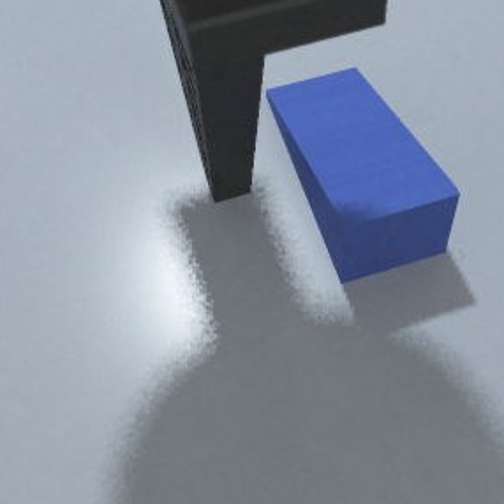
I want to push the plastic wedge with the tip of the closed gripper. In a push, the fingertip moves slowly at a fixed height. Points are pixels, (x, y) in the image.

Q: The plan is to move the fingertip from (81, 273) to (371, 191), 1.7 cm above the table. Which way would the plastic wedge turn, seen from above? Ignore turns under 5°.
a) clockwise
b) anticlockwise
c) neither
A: b
